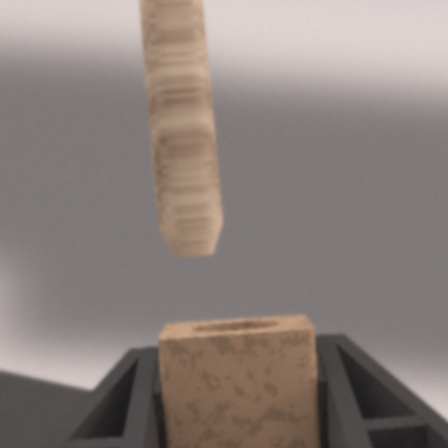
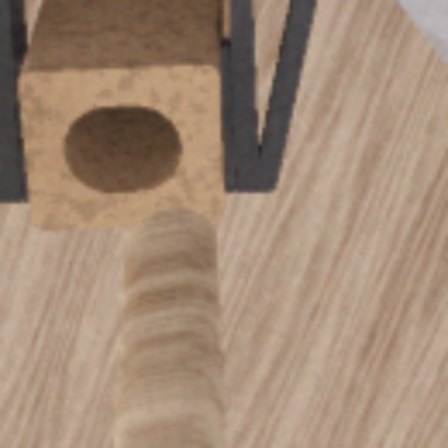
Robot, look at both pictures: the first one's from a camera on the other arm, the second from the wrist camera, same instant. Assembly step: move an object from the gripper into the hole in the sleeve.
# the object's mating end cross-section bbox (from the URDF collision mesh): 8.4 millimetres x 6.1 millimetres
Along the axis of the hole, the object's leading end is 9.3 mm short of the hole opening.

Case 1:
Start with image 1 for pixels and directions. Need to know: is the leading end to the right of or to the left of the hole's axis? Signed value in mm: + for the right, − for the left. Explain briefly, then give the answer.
Leading end at (193, 255), hole at (235, 326)
Gap along the axis ≈ 9.3 mm
Pushed straight in, it lands at (198, 325)
Its miss has a component of 36.6 px to the left
Scale that way ≈ 7.7 px/mm
Offset = 36.6 / 7.7 = 4.8 mm
Answer: -4.8
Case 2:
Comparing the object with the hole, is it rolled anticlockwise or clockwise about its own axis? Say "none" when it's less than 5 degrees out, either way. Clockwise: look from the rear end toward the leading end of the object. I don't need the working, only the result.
anticlockwise
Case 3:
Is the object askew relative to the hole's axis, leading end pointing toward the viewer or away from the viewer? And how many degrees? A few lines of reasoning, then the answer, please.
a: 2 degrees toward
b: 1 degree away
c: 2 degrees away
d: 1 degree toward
If it were straight, the object would be seen about 88° from end-on
It's seen about 86° from end-on
Its rear end leans 88 - 86 = 2° toward the viewer, so its leading end points away from the viewer
Answer: c
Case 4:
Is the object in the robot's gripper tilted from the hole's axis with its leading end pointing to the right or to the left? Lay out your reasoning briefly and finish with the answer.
Leading end at (193, 255)
30 mm back along its center line: (173, 28)
If it were straight, that would be at (179, 29)
The difference has a component of 6.2 px to the left
At about 7.6 px/mm, that's 6.2 / 7.6 = 0.8 mm
Its rear end leans asin(0.8 / 30) = 2° that way, so its leading end points to the right
Answer: right
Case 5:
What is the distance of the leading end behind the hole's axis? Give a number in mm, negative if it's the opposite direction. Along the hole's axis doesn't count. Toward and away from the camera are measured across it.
3.9
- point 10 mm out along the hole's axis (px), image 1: (230, 248)
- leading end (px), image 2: (172, 225)
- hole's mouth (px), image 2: (122, 149)
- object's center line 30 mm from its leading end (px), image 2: (170, 383)
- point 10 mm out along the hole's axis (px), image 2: (116, 193)
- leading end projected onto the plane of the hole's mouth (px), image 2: (175, 184)
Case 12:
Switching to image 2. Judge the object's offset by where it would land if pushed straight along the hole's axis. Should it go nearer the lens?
Yes
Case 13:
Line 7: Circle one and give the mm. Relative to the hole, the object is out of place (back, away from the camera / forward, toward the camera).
Back, away from the camera, 3.0 mm
